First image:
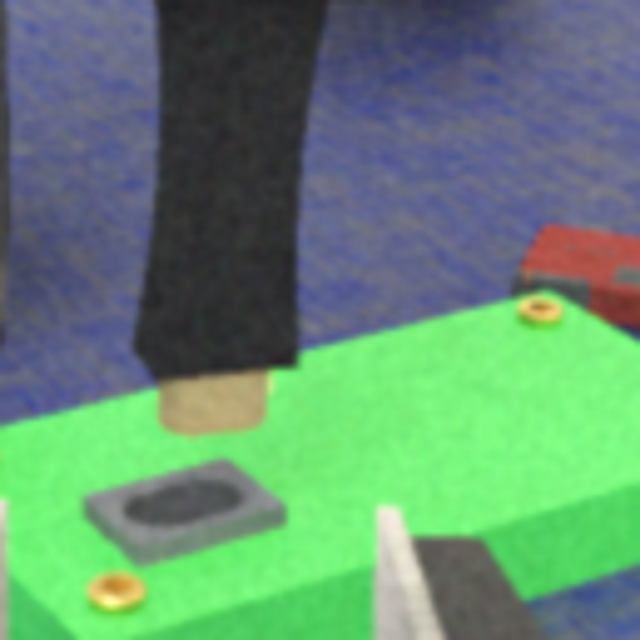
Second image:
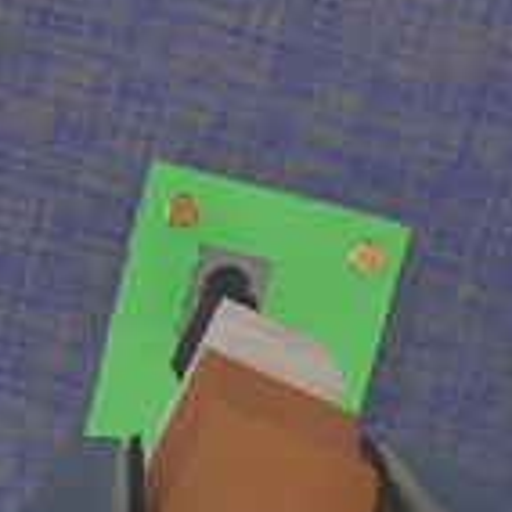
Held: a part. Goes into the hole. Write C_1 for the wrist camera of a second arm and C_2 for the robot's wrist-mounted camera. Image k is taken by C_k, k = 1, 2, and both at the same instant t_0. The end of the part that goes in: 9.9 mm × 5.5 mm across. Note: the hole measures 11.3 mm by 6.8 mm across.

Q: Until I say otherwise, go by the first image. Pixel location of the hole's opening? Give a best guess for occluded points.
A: [184, 500]
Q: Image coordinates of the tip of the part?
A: [211, 420]
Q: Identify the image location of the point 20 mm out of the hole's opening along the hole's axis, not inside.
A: [185, 292]
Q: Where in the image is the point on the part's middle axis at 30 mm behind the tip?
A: [234, 90]
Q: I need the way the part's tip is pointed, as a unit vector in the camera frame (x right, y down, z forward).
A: [-0.07, 0.90, 0.44]
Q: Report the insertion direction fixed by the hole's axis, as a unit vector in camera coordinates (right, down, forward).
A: [-0.02, 0.90, 0.44]
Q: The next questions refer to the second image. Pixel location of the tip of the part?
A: [210, 321]
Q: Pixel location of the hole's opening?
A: [223, 304]
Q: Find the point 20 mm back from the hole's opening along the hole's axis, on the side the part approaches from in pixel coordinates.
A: [239, 334]
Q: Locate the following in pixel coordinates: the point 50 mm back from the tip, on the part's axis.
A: [237, 437]
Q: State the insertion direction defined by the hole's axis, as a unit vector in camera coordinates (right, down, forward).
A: [-0.06, -0.28, 0.96]
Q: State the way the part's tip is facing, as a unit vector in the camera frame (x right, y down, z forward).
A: [-0.03, -0.31, 0.95]
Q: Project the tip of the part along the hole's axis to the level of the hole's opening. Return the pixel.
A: [204, 309]
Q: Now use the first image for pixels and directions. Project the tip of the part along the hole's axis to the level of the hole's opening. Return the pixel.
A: [210, 508]
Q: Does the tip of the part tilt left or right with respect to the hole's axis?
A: Left
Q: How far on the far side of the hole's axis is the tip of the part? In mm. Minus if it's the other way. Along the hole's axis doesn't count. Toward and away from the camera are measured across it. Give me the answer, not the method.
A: -1.5
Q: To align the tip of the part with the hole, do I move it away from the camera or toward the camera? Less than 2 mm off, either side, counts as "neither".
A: neither
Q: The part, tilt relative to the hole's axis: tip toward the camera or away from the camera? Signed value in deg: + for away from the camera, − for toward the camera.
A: 0
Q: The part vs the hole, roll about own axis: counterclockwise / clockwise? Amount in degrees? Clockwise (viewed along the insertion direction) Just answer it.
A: Clockwise, 11°
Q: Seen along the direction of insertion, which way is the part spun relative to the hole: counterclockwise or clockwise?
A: It's spun clockwise.
